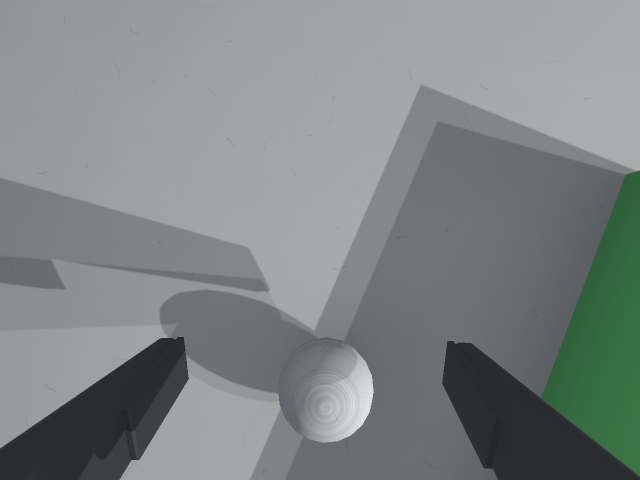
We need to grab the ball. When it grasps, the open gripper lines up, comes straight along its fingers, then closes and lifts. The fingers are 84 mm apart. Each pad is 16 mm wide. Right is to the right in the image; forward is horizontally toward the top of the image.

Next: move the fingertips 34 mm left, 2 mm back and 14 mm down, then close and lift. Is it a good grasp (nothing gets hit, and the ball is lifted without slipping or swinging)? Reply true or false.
false

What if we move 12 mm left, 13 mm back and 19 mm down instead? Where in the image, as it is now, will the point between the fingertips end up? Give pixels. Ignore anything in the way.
(284, 379)

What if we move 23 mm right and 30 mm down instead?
(371, 339)

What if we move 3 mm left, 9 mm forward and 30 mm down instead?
(310, 317)

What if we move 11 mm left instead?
(280, 359)
